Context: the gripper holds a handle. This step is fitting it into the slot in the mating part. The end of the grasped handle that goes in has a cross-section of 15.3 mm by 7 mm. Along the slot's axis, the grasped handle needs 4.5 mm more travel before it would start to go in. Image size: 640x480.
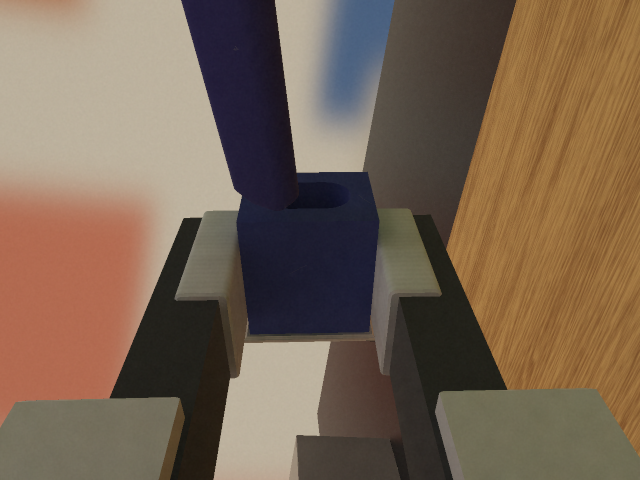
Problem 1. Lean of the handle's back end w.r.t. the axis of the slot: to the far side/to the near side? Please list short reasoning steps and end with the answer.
If it were straight, the handle would be seen about 59° from end-on
It's seen about 44° from end-on
Its back end leans 59 - 44 = 15° to the near side, so its leading end points to the far side
Answer: near side
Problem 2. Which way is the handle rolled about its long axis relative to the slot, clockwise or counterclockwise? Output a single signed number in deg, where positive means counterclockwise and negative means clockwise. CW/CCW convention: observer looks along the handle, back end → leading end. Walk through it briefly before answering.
Across its leading end, its midline runs from (250,195) to (286,206)
Matched to the slot, that would run from (247,202) to (288,199)
So it's rolled about 28° clockwise
Answer: -28
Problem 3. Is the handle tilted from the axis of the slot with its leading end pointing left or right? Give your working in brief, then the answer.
Leading end at (268,200)
30 mm back along its center line: (243,80)
If it were straight, that would be at (258,60)
The difference has a component of 13.1 px left
At about 5.67 px/mm, that's 13.1 / 5.67 = 2.3 mm
Its back end leans asin(2.3 / 30) = 4° that way, so its leading end points right
Answer: right
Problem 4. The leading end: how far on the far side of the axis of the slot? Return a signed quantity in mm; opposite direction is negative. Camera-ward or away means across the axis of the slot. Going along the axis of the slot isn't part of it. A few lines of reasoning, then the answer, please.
Leading end at (268,200), slot at (307,194)
Gap along the axis ≈ 4.5 mm
Pushed straight in, it lands at (269,217)
Its miss has a component of 21.5 px to the near side
Scale that way ≈ 2.21 px/mm
Offset = 21.5 / 2.21 = 9.7 mm
Answer: -9.7
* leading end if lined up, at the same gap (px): (307,178)
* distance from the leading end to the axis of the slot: 13.4 mm
